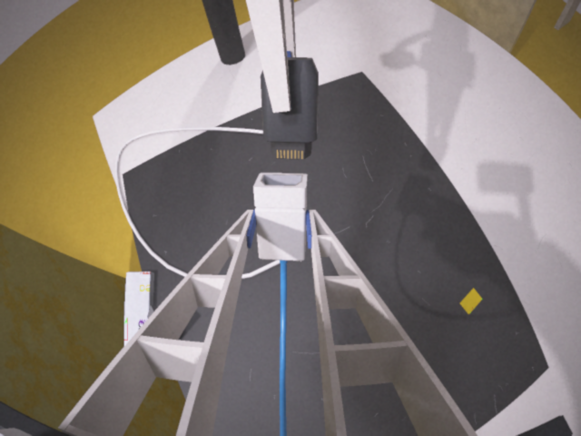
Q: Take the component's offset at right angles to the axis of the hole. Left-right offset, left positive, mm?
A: -4.4 mm
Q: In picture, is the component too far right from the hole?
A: Yes
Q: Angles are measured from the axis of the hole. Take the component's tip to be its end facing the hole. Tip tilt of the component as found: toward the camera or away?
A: As found, the tip is tilted 6° away from the camera.
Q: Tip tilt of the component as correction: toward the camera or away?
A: As correction, the tip should be tilted 6° toward the camera.
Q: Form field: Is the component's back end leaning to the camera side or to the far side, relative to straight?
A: The back end leans 6° to the camera side.
